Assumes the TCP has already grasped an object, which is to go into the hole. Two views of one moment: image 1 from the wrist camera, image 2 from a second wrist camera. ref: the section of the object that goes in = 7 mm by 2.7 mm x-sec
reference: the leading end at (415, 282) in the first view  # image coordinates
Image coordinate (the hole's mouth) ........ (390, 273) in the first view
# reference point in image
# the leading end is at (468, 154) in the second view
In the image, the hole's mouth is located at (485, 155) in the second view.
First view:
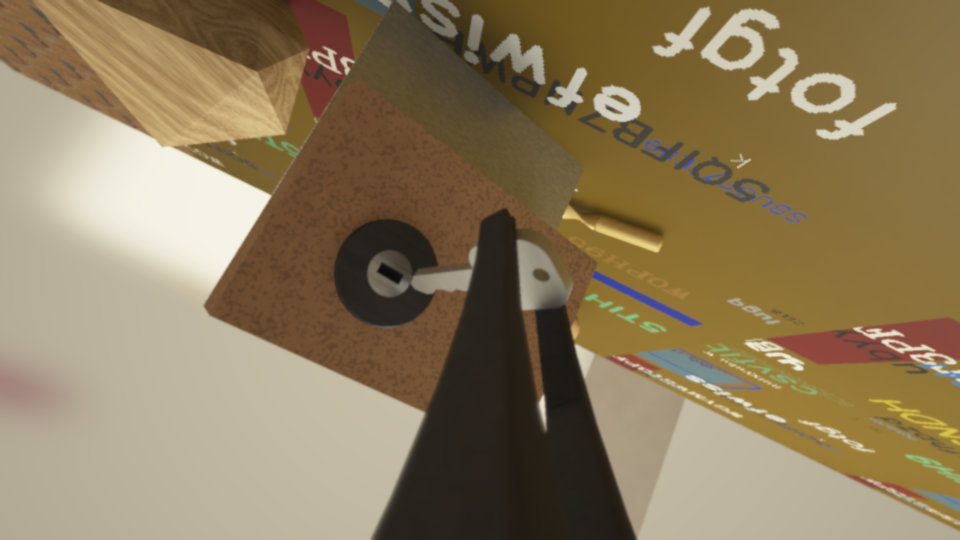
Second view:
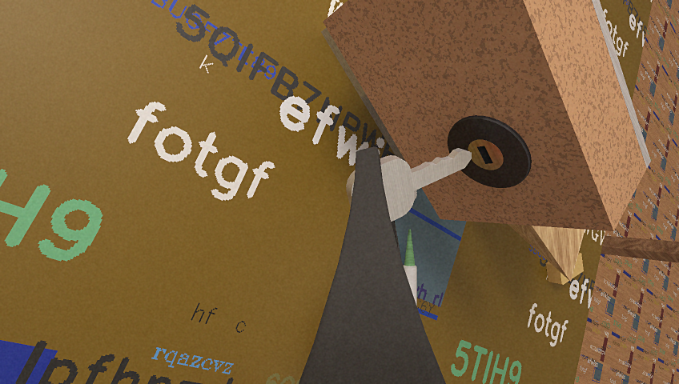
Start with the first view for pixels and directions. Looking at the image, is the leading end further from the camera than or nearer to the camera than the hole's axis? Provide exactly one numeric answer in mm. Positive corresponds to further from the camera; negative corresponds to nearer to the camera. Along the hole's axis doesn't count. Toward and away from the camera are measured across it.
4.7
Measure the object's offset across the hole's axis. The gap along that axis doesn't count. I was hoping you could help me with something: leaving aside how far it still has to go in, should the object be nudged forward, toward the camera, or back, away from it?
forward
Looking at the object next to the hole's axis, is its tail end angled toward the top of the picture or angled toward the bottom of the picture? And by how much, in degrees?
Up, 6°
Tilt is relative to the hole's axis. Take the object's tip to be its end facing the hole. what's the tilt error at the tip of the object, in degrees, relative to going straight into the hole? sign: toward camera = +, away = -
+20°
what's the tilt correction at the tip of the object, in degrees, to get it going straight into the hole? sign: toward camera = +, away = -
-20°
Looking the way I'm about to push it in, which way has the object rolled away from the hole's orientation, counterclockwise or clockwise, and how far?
Clockwise, 17°.
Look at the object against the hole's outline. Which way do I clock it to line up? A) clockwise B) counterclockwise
B
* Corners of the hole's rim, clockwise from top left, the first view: (381, 262), (403, 275), (398, 284), (376, 272)
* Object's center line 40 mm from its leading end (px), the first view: (542, 269)
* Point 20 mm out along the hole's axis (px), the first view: (420, 274)
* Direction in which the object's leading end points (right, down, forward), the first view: [-0.78, 0.09, 0.62]
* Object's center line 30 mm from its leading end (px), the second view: (392, 188)
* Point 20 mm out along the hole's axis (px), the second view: (454, 190)
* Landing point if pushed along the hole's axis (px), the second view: (478, 142)
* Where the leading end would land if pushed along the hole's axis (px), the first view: (405, 282)
